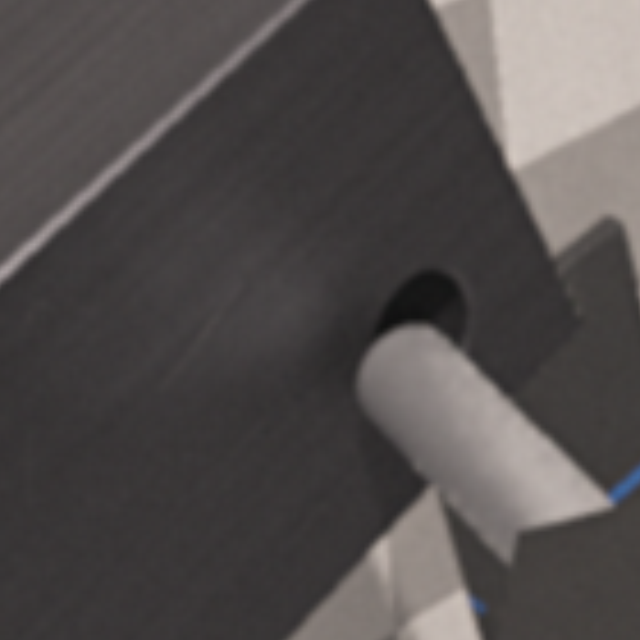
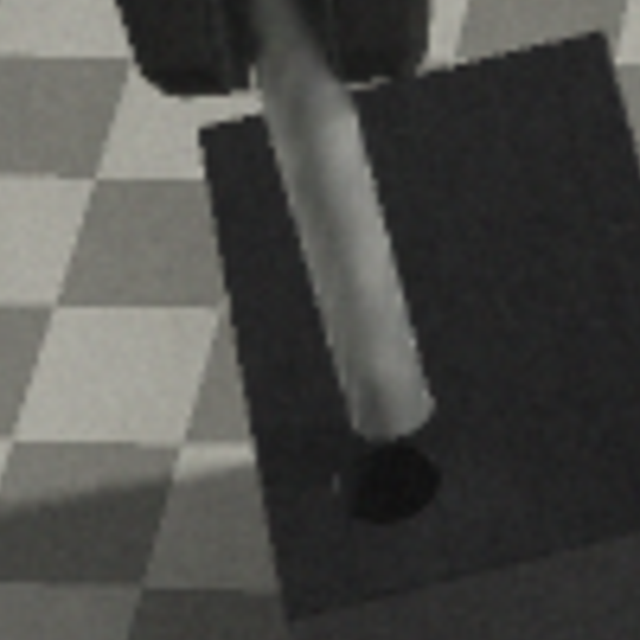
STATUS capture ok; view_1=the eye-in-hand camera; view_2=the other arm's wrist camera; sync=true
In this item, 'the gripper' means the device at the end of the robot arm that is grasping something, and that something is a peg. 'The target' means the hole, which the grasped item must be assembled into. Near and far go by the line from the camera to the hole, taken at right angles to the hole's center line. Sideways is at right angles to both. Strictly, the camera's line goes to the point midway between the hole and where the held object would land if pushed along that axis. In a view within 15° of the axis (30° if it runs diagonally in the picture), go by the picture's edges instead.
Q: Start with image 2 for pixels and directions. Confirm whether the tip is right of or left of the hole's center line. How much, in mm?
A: 2.0 mm right
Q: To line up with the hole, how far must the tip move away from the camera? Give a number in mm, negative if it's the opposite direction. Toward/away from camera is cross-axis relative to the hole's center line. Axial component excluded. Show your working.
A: Image 2: tip at (392, 418), hole at (387, 482)
Image 1: tip at (401, 371), hole at (423, 332)
Let g be the gap along the axis, d the offset away from image 2's camera, and s the offset to the right in image 2
s ≈ 2.0 mm
In image 2 it looks 4.5 mm out along the axis: 0.66 g + 0.75 d = 4.5
In image 1 it looks -0.3 mm out along the axis: 0.71 g - 0.26 d - 0.65 s = -0.3
Solving: g = 2.7 mm, d = 3.6 mm
=> -3.6
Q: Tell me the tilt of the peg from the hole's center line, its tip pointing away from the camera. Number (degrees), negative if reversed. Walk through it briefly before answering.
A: Tip at (392, 418)
30 mm back along its center line: (300, 79)
If it were straight, that would be at (296, 143)
The difference has a component of 69.1 px farther from the camera
At about 9.96 px/mm, that's 69.1 / 9.96 = 6.9 mm
Its back end leans asin(6.9 / 30) = 13° that way, so its tip points closer to the camera
=> -13
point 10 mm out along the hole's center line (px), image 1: (530, 384)
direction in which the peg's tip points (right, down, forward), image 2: [0.11, 0.73, 0.68]
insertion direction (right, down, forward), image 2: [0.09, 0.54, 0.83]
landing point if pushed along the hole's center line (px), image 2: (400, 441)
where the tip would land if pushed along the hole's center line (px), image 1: (373, 357)
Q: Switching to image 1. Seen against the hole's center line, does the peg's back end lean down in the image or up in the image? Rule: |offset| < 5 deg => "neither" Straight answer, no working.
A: down
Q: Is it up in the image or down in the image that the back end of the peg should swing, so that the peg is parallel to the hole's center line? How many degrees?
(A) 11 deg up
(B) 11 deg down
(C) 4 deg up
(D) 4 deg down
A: A
